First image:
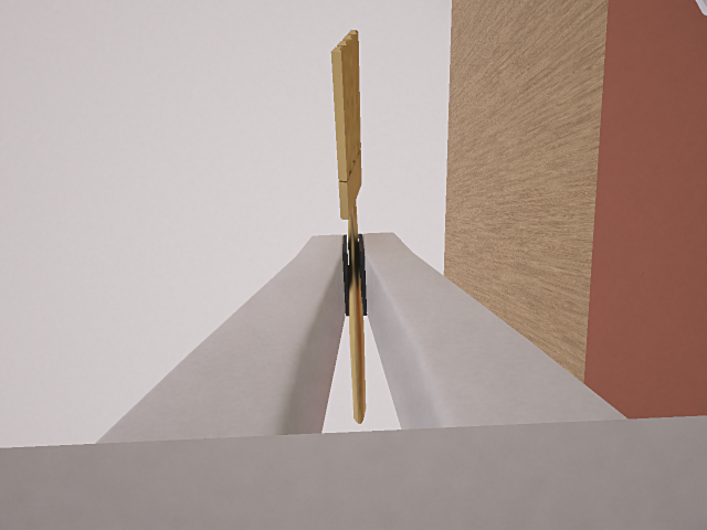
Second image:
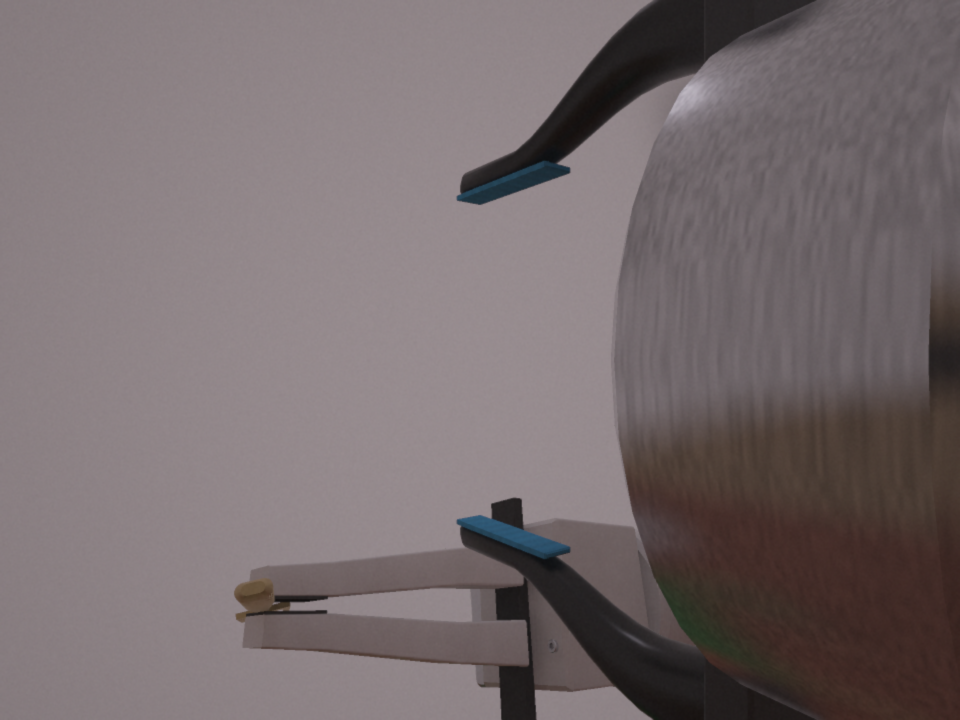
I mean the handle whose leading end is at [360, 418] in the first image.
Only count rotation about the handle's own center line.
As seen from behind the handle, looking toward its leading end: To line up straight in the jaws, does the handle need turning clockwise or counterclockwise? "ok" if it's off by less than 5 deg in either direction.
counterclockwise
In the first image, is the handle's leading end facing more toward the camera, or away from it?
away
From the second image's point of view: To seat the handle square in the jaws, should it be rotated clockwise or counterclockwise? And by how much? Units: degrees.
clockwise, 12 deg
